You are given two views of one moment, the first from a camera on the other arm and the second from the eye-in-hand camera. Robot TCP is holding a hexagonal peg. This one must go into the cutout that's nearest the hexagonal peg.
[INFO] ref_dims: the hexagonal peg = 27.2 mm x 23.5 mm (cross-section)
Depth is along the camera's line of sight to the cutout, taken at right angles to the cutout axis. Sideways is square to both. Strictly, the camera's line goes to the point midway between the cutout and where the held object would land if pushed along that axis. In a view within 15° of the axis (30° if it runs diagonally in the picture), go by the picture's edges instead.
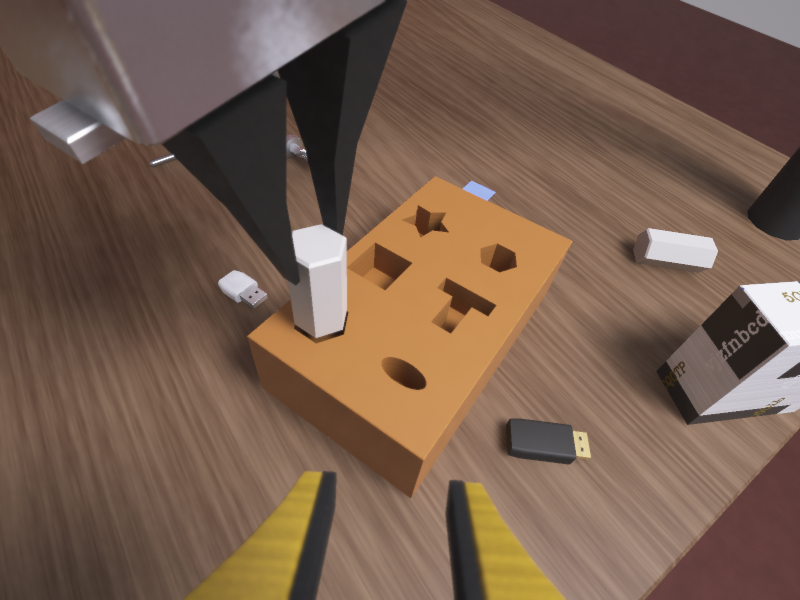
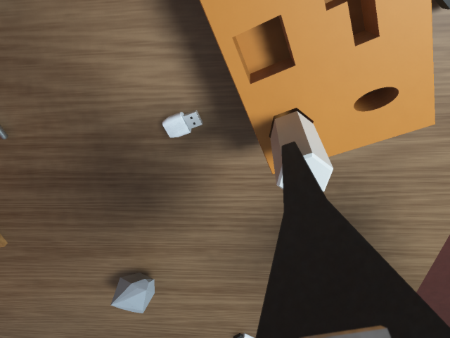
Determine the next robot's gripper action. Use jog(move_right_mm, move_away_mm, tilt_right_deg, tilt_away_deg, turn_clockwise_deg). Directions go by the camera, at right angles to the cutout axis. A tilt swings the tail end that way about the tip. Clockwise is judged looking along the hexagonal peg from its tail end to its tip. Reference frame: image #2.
jog(0.0, 0.0, 0, 0, 0)
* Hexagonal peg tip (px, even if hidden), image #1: (321, 317)
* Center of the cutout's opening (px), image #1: (321, 320)
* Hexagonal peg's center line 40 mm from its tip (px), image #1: (316, 260)
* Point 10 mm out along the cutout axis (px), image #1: (320, 307)
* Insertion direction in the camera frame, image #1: [-0.09, 0.64, 0.77]
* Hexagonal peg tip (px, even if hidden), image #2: (291, 130)
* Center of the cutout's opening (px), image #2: (290, 129)
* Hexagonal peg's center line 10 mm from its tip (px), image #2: (293, 138)
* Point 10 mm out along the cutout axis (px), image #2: (292, 136)
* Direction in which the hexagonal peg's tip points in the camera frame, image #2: [0.07, -0.56, 0.82]
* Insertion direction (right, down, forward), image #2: [0.06, -0.56, 0.82]
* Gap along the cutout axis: 2.2 mm
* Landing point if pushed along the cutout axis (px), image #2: (290, 129)
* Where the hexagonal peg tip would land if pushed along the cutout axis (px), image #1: (321, 320)
